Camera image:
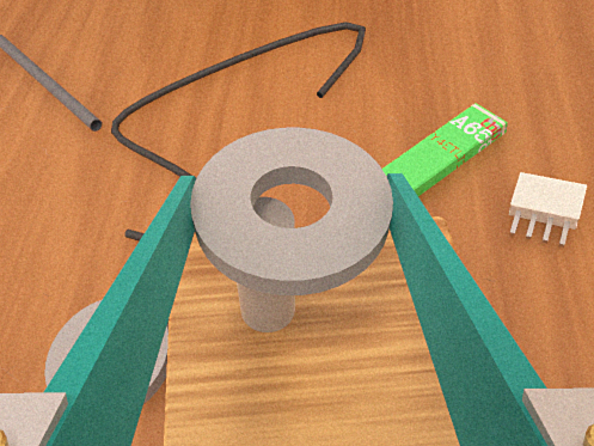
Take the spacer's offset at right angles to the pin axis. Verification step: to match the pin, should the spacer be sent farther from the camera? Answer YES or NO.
YES
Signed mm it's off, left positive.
-6.8 mm
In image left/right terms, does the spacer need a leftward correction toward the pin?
Yes
